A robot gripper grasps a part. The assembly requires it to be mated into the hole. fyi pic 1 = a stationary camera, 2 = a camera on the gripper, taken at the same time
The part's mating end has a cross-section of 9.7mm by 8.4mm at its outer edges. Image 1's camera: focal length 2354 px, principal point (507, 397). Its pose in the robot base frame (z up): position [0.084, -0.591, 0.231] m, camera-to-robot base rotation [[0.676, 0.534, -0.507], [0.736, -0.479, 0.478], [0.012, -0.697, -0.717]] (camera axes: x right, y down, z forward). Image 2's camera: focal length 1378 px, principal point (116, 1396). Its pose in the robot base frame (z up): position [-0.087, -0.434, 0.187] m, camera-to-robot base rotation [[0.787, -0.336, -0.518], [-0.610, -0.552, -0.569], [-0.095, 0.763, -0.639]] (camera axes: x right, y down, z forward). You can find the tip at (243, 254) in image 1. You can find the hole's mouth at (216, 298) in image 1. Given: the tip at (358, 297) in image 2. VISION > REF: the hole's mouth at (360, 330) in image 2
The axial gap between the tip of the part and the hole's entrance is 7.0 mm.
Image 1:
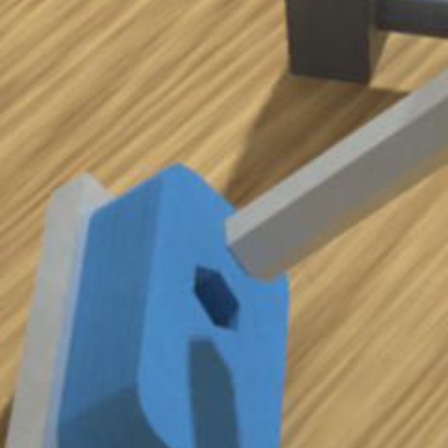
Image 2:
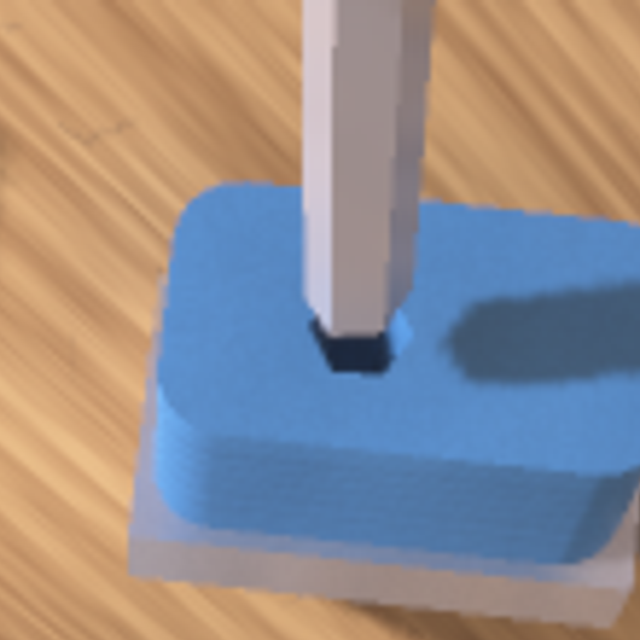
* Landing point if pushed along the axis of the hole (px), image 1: (201, 278)
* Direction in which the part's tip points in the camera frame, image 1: [-0.81, 0.51, 0.30]
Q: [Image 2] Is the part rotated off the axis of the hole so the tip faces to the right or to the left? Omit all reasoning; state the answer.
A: Right
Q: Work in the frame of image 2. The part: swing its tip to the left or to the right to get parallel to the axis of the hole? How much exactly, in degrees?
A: Left, 8 deg
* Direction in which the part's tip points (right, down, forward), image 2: [0.14, 0.09, 0.99]
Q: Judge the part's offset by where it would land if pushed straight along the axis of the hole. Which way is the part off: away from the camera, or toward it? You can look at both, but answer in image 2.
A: toward
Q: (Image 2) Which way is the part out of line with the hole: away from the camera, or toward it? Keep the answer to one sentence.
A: It is out of line toward the camera.
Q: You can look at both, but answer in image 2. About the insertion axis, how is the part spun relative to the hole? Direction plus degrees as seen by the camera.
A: CCW 4°
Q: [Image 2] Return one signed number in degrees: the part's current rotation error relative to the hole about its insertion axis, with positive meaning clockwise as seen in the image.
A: -4
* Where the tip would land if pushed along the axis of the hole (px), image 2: (346, 360)
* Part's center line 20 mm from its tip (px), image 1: (367, 170)
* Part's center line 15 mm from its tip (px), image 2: (363, 134)
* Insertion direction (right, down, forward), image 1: [-0.82, 0.41, 0.40]
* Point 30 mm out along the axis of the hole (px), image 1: (401, 194)
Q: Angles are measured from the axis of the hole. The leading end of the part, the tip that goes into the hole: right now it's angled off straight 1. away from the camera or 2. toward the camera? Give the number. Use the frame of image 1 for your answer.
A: 2
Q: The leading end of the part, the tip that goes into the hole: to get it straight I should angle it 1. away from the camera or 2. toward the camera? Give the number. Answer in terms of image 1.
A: 1
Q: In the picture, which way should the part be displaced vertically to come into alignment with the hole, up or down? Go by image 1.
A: Down
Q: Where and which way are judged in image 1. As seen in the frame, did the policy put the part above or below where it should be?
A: Above
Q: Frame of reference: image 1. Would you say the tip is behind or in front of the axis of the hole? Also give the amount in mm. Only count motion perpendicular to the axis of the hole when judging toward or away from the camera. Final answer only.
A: In front, 0.8 mm
